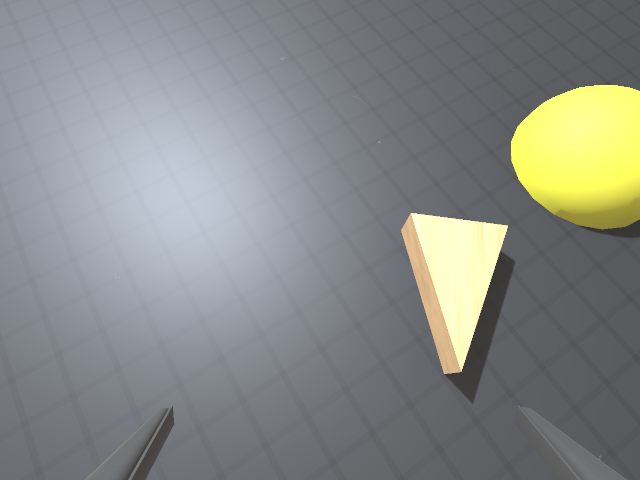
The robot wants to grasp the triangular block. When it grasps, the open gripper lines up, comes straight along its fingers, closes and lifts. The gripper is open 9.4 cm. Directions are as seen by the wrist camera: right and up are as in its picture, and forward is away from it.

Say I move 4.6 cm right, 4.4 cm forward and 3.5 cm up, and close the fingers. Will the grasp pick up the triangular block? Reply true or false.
true

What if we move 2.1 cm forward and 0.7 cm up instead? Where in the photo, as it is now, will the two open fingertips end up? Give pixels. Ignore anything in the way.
[199, 362] and [482, 362]

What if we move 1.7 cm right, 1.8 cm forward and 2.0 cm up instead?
[248, 326] and [538, 327]

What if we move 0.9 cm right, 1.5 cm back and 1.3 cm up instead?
[187, 390] and [587, 389]

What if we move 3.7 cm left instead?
[38, 414] and [383, 414]
